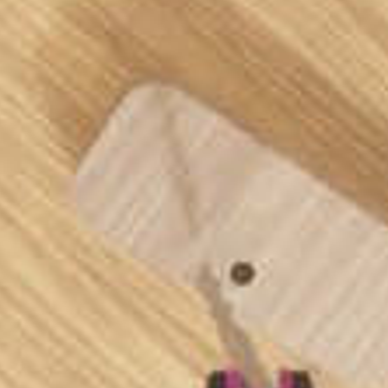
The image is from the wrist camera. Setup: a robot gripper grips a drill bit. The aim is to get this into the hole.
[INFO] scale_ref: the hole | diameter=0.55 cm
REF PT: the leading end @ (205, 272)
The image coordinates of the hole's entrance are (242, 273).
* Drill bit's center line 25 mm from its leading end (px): (226, 319)
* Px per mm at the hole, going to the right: 4.8
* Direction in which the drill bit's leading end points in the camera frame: [-0.18, -0.39, 0.90]
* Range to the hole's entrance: 24.7 cm
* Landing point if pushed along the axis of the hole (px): (203, 264)
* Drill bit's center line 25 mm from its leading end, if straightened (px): (214, 319)
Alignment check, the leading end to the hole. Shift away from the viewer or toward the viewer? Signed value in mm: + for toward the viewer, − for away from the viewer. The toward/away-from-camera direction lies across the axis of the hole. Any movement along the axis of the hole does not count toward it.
-4.0
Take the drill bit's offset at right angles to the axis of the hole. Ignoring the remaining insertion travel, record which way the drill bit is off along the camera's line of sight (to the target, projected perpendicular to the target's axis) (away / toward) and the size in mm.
Toward, 4.0 mm
